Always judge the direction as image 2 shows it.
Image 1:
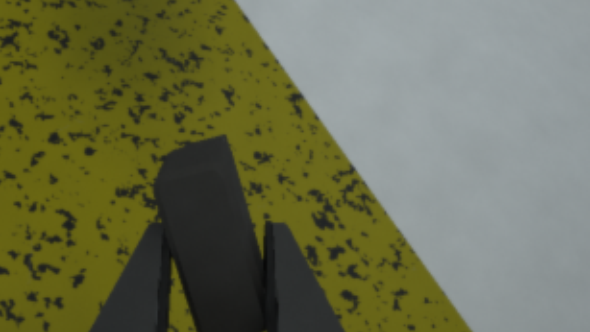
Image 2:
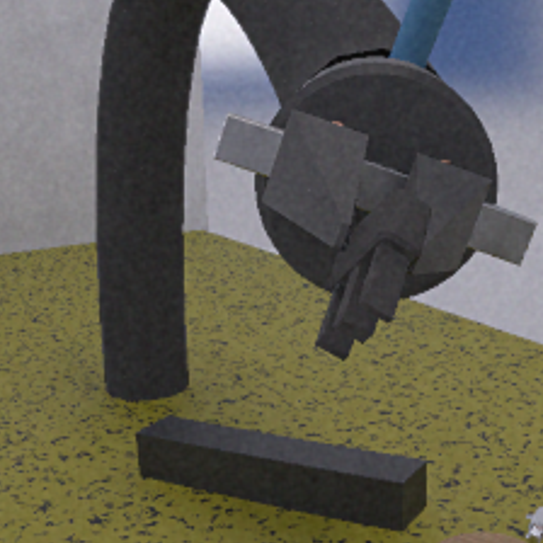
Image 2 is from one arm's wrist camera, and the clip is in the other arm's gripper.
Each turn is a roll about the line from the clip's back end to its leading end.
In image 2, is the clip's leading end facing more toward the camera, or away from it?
toward
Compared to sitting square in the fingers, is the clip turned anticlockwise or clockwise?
clockwise
